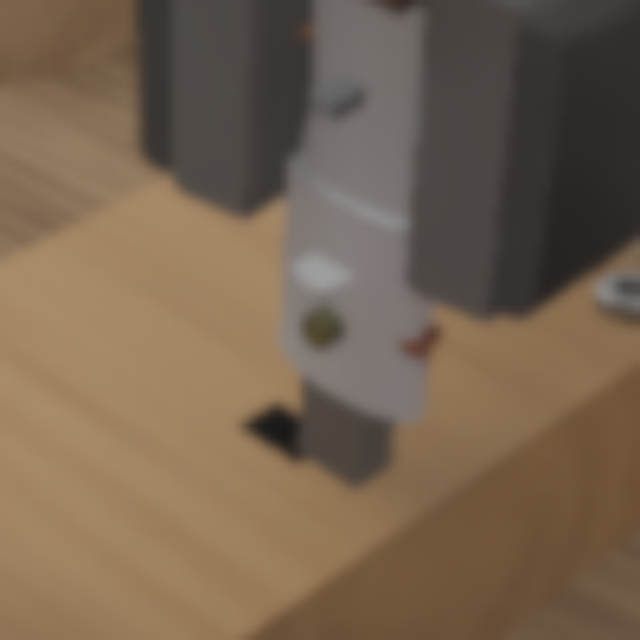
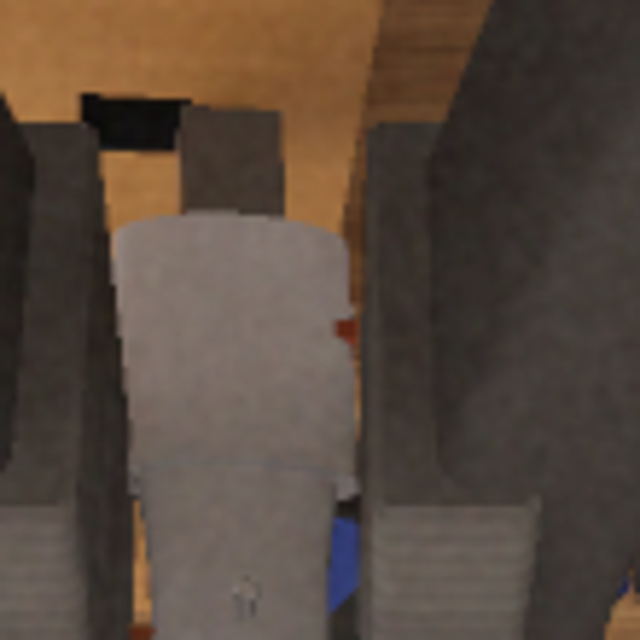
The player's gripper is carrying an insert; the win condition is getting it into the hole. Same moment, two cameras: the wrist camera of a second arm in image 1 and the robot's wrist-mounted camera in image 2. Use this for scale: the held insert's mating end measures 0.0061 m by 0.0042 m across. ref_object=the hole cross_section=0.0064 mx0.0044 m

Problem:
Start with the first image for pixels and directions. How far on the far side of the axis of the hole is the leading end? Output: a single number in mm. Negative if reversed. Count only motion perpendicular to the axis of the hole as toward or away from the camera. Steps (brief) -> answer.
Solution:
The first image: leading end at (344, 461), hole at (287, 432)
The second image: leading end at (228, 129), hole at (133, 124)
Let g be the gap along the axis, d the offset away from the first image's camera, and s the offset to the right in the first image
s ≈ 4.7 mm
In the first image it looks -2.0 mm out along the axis: 0.78 g + 0.63 d - 0.01 s = -2.0
In the second image it looks 0.1 mm out along the axis: 0.73 g - 0.54 d - 0.42 s = 0.1
Solving: g = 0.3 mm, d = -3.5 mm
=> -3.5

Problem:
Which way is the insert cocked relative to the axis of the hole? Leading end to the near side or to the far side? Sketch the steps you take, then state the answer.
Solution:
Leading end at (344, 461)
30 mm back along its center line: (365, 135)
If it were straight, that would be at (371, 127)
The difference has a component of 7.9 px to the near side
At about 7.52 px/mm, that's 7.9 / 7.52 = 1.1 mm
Its back end leans asin(1.1 / 30) = 2° that way, so its leading end points to the far side
=> Far side

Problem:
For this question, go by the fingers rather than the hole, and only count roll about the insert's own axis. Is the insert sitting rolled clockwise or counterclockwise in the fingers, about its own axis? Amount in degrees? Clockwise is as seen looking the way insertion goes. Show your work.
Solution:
Across its leading end, its midline runs from (316, 443) to (373, 480)
Square in the fingers, that would run from (313, 445) to (376, 478)
So it's rolled about 7° clockwise
=> Clockwise, 7 degrees
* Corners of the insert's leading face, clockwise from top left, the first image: (298, 455), (334, 431), (391, 468), (355, 493)
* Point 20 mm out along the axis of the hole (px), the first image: (299, 220)
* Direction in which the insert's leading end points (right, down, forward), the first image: [-0.03, 0.76, 0.65]
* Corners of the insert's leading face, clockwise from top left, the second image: (181, 103), (281, 109), (274, 154), (176, 149)
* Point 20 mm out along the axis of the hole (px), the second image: (128, 386)
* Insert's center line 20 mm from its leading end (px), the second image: (234, 398)
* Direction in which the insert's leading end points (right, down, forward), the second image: [-0.04, -0.88, 0.47]
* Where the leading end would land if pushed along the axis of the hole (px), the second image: (228, 126)
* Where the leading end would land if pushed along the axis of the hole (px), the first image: (344, 464)
